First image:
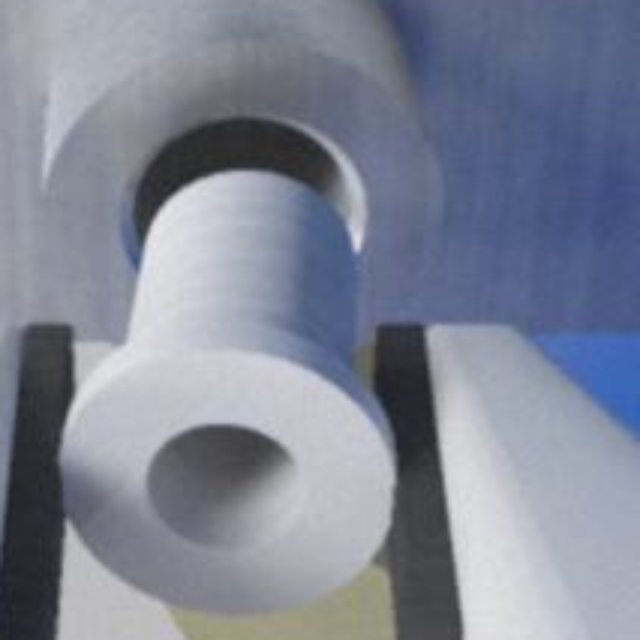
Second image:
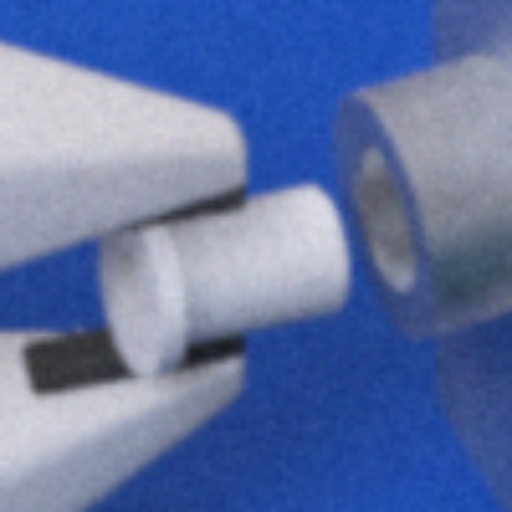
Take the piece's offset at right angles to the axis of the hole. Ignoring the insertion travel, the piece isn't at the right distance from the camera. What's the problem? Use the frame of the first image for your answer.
It's too close to the camera.
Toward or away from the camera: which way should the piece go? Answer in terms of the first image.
Away from the camera
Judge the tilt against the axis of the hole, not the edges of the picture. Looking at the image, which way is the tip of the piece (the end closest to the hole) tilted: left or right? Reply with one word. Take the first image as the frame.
right
